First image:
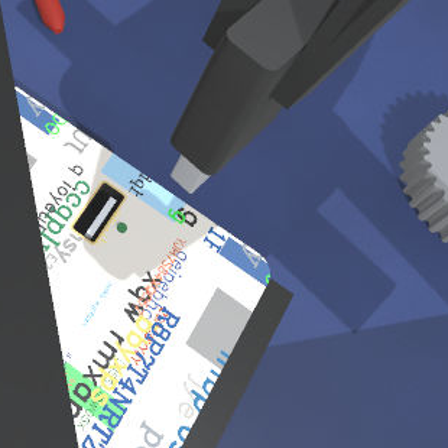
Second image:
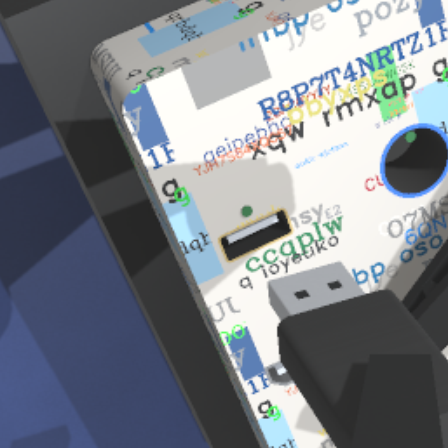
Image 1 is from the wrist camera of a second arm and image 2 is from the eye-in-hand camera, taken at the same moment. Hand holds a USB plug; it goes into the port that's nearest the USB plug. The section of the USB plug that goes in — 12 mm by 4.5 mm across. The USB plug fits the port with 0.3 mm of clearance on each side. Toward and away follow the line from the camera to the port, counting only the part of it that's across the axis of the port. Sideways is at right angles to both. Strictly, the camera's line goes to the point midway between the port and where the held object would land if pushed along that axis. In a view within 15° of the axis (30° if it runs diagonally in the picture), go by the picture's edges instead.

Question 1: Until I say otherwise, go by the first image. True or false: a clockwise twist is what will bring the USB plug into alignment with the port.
False
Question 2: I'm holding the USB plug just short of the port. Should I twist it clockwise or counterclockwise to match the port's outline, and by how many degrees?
Counterclockwise, 12 degrees.
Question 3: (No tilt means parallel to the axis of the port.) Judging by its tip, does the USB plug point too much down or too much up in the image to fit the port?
down
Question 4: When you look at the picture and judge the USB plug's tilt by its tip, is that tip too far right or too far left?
The tip is too far right.
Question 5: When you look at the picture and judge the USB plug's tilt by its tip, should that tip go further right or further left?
The tip should go further left.
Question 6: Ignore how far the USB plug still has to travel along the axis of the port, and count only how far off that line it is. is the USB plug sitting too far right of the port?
yes
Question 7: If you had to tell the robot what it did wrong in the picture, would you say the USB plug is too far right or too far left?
I'd say it's too far right.
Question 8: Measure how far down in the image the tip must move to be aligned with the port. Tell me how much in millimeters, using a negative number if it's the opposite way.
-5.3
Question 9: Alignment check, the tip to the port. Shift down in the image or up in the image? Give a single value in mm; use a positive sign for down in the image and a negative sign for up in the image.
-5.3
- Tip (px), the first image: (202, 164)
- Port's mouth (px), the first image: (98, 212)
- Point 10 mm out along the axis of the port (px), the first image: (112, 190)
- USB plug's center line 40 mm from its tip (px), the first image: (284, 21)
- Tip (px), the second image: (304, 282)
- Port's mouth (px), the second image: (256, 235)
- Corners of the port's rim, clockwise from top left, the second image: (219, 238), (283, 209), (291, 232), (228, 261)
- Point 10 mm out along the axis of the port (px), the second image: (275, 261)
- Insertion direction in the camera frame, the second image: [-0.43, -0.57, 0.70]
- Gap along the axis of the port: 33.7 mm
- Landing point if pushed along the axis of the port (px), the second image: (234, 189)
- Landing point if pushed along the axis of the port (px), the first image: (144, 240)
